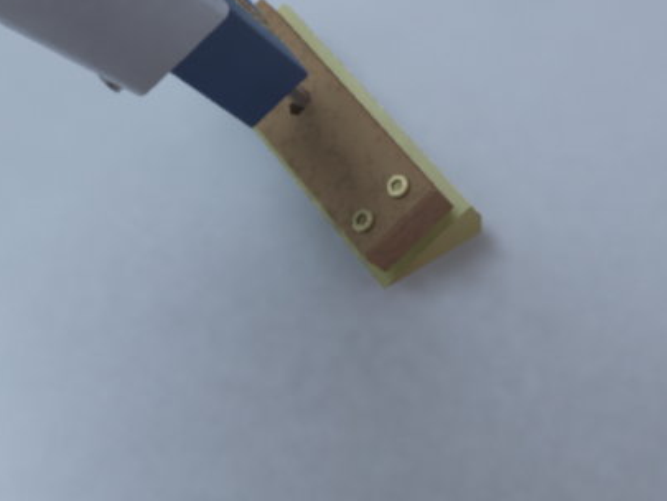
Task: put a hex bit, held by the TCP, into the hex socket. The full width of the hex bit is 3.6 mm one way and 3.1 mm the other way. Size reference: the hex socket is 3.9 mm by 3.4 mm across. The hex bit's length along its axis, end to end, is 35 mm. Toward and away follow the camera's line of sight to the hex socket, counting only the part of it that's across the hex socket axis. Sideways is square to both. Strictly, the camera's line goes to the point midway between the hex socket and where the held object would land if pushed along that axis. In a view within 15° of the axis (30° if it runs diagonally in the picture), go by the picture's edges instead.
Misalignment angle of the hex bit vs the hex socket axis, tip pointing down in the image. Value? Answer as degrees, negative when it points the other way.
0

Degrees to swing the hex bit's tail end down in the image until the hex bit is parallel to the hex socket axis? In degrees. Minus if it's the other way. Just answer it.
0

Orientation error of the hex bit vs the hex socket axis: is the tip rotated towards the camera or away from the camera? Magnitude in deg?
0 deg

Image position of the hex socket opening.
(297, 106)

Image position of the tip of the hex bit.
(304, 99)

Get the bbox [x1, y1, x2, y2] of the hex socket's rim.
[289, 98, 305, 115]

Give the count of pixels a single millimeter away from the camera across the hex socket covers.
4.1

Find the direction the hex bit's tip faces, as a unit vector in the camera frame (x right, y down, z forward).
[0.43, 0.27, 0.86]

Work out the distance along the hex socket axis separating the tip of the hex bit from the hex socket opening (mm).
0 mm

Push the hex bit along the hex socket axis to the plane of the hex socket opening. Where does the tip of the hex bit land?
(304, 100)
